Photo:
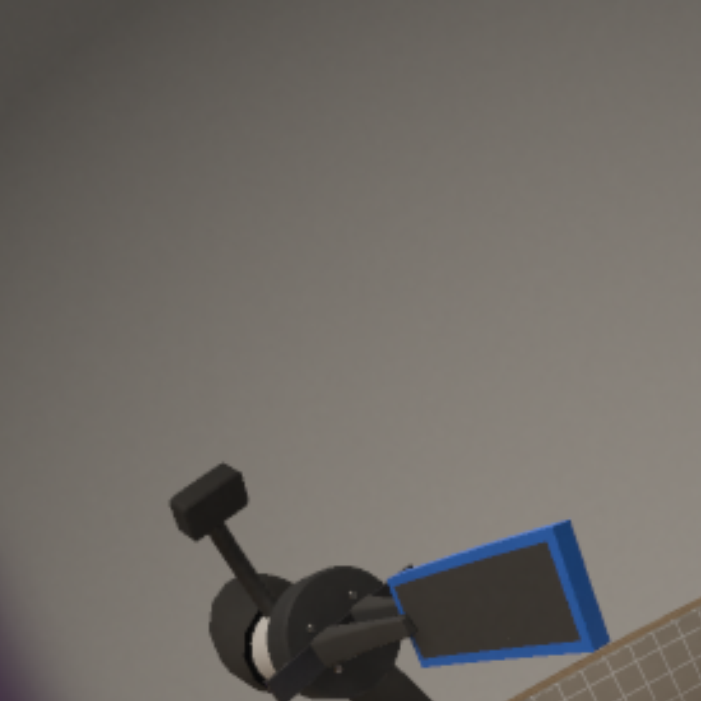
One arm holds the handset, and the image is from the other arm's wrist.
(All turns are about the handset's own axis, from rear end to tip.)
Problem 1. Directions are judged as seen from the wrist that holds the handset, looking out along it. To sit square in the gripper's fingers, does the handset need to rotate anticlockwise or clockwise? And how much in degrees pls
clockwise, 11°
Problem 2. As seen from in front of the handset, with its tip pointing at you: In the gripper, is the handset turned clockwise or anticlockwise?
clockwise
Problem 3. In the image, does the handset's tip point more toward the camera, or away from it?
toward
